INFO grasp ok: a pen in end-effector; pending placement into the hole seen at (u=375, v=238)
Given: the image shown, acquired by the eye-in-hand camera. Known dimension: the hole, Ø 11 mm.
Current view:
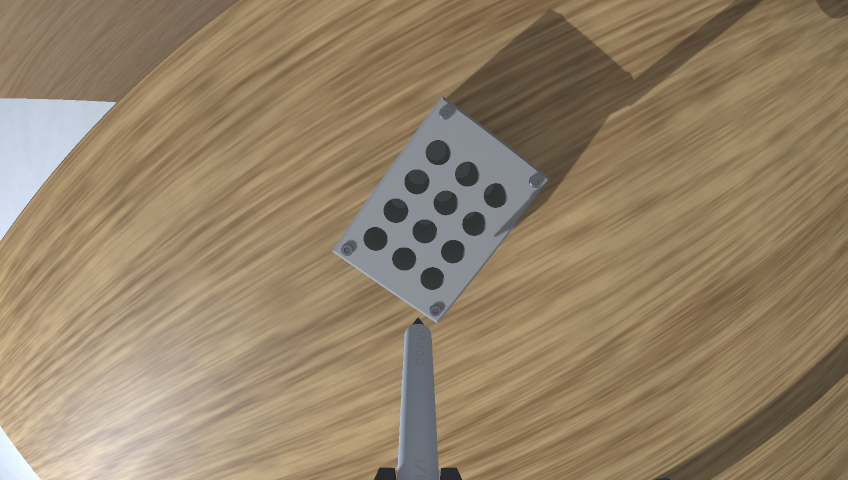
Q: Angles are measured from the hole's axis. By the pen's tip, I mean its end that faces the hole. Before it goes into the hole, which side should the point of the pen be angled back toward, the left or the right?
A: It should be angled back toward the right.

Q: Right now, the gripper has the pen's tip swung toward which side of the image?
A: Left

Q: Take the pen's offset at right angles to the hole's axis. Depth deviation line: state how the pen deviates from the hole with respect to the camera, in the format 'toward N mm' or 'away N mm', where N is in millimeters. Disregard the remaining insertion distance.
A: away 22.9 mm

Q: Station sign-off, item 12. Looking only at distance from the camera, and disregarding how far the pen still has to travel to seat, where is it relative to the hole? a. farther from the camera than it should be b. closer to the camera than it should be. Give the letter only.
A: a

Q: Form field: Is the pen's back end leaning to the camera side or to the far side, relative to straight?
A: The back end leans 4.2° to the far side.

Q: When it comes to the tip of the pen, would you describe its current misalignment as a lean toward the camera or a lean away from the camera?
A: Toward
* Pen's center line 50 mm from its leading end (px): (418, 394)
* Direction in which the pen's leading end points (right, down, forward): [0.00, -0.30, 0.95]

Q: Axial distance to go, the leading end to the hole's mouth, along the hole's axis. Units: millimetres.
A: Hard to tell when looking along the axis: about 15 to 36 mm. A side view would settle it.
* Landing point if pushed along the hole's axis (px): (418, 297)
